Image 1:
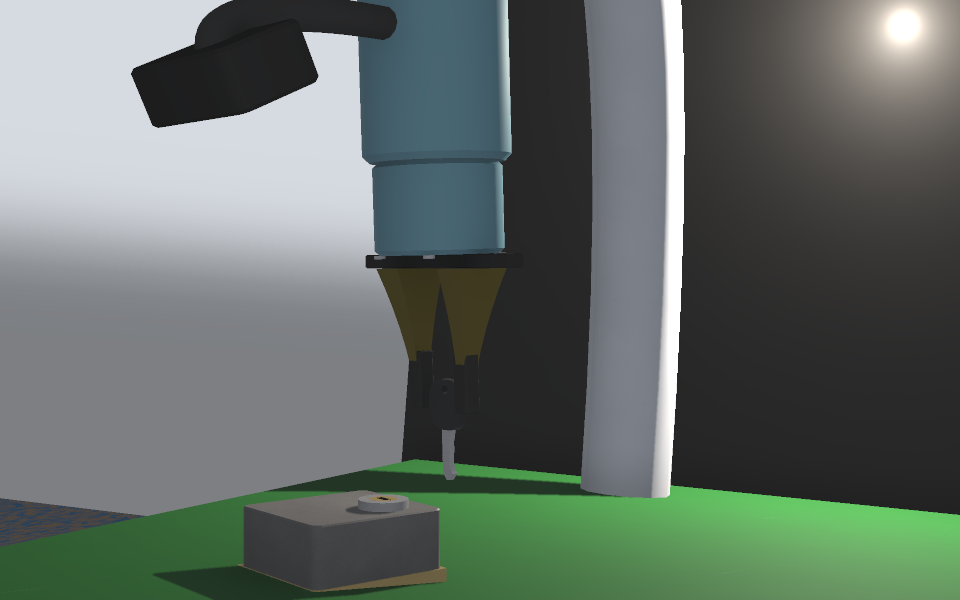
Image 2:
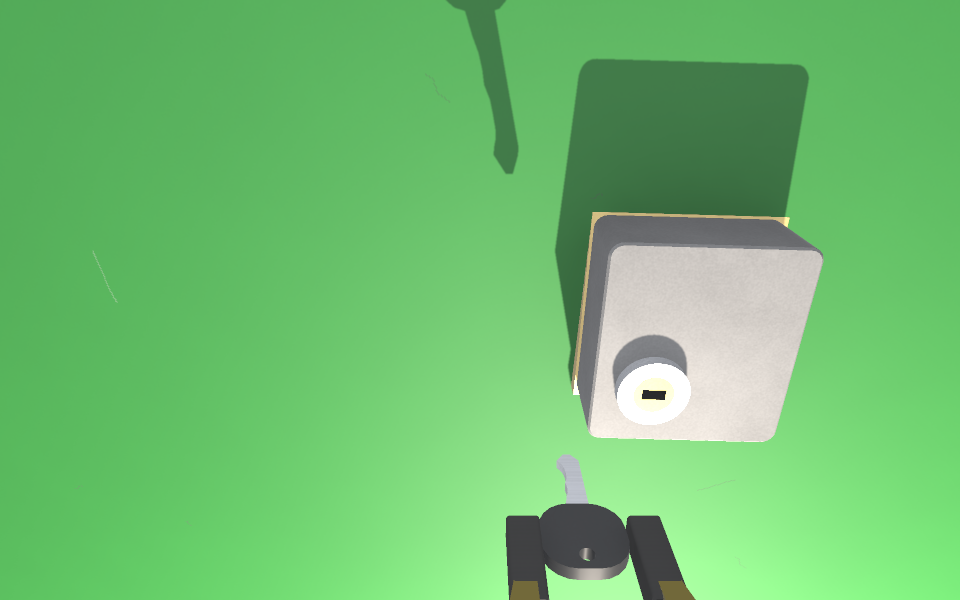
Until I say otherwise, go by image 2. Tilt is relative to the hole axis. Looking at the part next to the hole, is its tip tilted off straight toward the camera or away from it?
Its tip is tilted off away from the camera.
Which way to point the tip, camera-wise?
Toward the camera.
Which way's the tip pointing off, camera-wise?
Away from the camera.
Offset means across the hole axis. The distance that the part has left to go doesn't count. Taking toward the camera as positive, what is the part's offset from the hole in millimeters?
-6.5 mm
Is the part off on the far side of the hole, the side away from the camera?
Yes
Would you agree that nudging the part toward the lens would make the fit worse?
No
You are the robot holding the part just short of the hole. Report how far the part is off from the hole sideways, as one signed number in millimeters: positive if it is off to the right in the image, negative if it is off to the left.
-31.1 mm
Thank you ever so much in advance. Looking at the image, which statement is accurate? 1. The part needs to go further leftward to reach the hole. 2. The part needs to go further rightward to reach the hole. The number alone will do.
2
